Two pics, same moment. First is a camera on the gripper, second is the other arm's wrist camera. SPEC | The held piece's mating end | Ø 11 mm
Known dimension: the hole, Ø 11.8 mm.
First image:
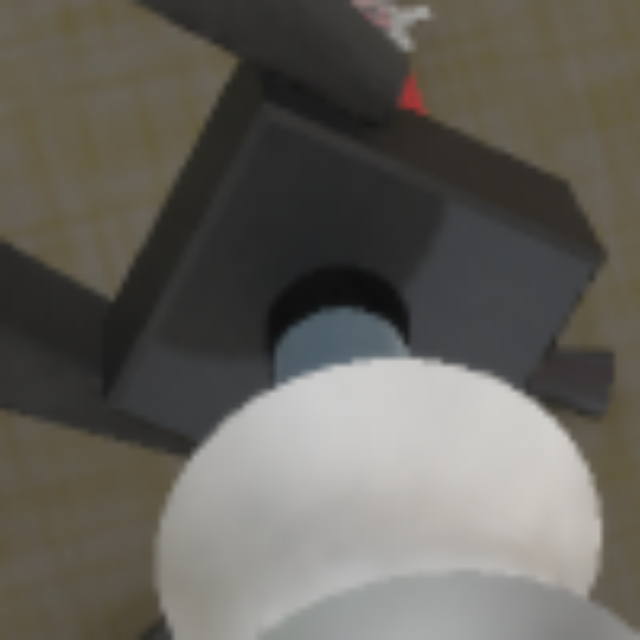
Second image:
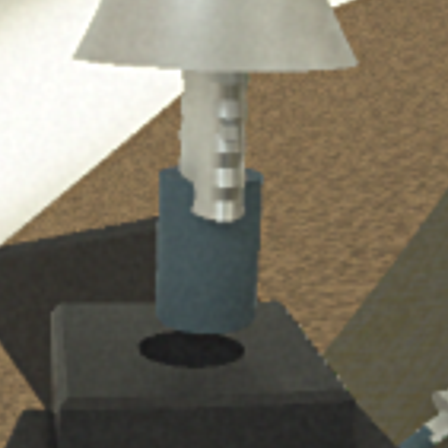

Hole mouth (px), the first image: [337, 332]
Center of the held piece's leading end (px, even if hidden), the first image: [339, 368]
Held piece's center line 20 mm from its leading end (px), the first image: [367, 497]
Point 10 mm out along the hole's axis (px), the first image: [350, 390]
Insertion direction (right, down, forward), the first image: [-0.01, -0.35, 0.94]
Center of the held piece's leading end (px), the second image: [205, 317]
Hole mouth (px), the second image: [191, 348]
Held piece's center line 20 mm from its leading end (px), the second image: [212, 136]
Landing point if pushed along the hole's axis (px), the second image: [203, 346]
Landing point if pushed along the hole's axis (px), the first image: [335, 350]
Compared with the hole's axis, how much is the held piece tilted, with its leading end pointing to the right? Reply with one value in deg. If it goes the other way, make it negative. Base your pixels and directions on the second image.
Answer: 0
